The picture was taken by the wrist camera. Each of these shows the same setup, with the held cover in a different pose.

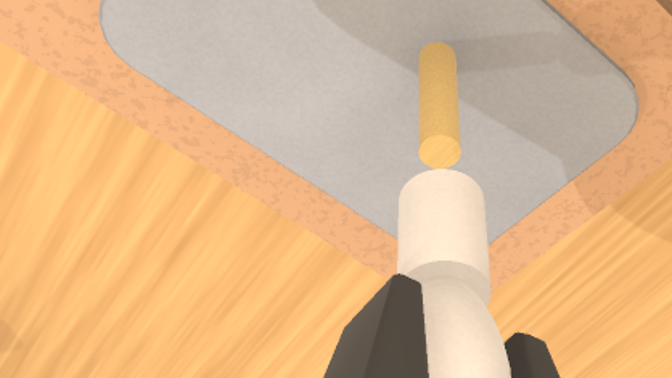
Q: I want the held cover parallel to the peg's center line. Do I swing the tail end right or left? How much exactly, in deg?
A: 0 degrees
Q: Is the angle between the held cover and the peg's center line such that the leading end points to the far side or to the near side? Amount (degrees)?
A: 0 degrees

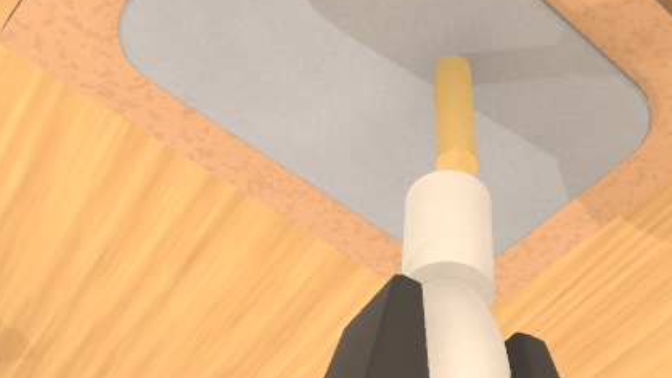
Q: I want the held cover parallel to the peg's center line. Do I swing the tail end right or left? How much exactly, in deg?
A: 2 degrees right
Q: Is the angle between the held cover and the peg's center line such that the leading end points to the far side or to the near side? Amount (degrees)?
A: 0 degrees

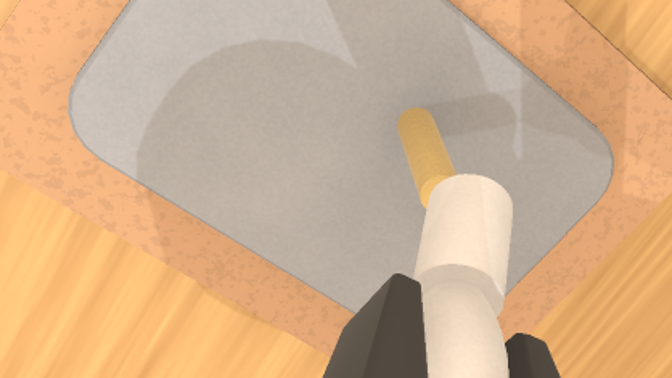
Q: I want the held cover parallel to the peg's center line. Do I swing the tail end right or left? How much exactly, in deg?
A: 19 degrees right
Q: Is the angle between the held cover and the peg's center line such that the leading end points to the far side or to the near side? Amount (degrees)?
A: 6 degrees to the near side
